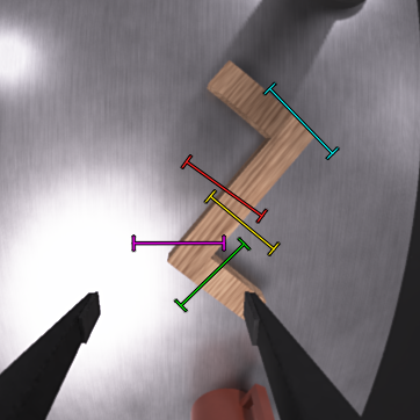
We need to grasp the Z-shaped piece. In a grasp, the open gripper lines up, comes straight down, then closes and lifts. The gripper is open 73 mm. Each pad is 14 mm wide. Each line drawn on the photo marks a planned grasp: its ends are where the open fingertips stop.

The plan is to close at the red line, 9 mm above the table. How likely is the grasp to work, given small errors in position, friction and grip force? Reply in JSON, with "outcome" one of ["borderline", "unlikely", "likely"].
{"outcome": "likely"}
